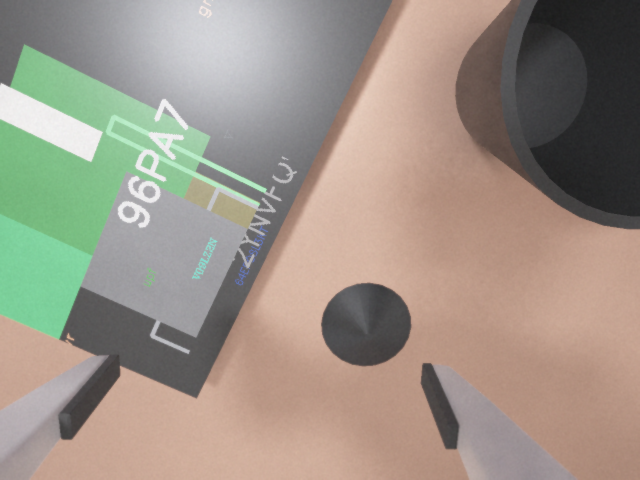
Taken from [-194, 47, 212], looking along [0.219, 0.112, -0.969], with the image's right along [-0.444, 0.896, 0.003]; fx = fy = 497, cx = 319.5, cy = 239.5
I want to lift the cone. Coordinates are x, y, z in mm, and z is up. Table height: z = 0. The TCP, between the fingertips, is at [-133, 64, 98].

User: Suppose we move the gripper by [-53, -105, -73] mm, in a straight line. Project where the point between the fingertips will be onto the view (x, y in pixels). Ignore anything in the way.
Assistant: [80, 20]

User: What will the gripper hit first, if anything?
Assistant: Nothing

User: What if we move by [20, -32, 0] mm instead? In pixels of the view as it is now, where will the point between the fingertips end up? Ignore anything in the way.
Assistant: [125, 380]

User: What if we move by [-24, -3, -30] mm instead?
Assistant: [306, 251]

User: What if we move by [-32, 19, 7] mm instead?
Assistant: [400, 303]
